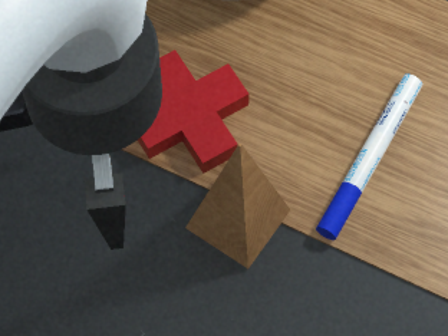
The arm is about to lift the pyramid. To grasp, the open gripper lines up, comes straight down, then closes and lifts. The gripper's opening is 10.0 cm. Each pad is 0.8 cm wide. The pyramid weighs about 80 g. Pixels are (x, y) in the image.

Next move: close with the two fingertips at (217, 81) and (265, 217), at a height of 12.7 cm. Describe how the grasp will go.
It's held firmly, and lifts cleanly.
